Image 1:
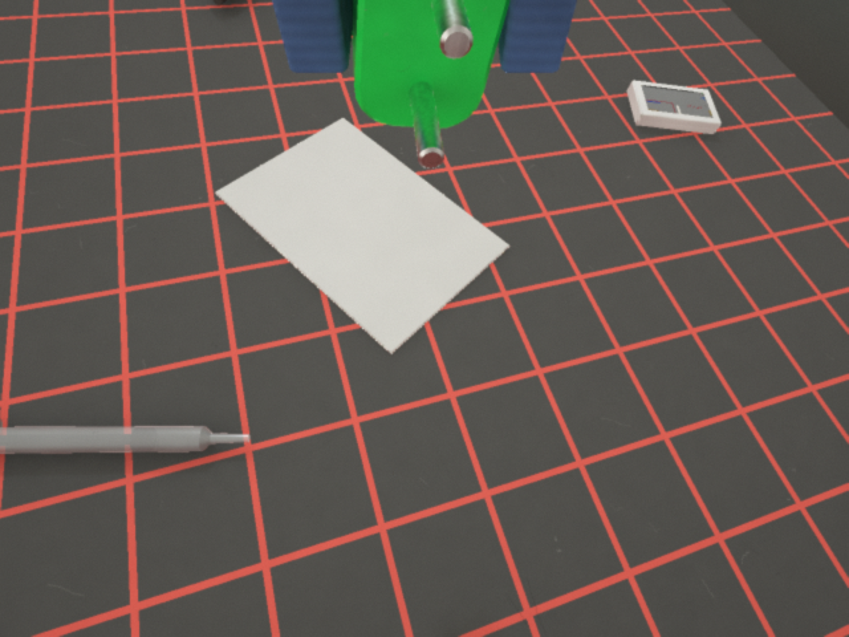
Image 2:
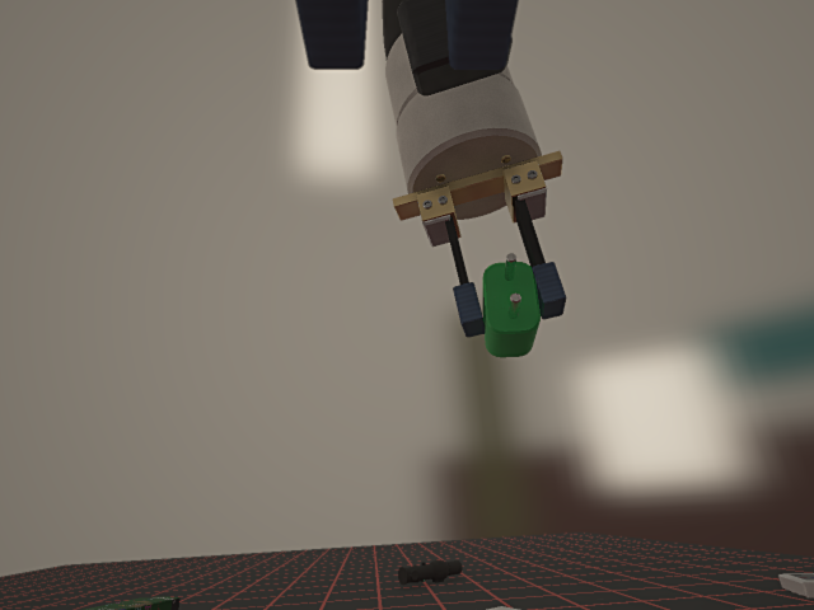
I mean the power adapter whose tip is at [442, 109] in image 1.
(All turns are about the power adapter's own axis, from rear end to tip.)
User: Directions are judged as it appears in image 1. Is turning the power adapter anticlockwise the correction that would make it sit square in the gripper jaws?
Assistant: Yes

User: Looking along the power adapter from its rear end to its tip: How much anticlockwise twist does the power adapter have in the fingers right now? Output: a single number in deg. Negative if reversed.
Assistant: +9

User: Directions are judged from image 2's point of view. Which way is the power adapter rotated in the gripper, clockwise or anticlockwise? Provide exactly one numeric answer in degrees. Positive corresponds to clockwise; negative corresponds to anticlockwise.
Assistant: +9

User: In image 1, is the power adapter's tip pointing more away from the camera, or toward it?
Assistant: Toward

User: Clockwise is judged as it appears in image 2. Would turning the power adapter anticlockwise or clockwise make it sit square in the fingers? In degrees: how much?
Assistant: Anticlockwise, 9 deg
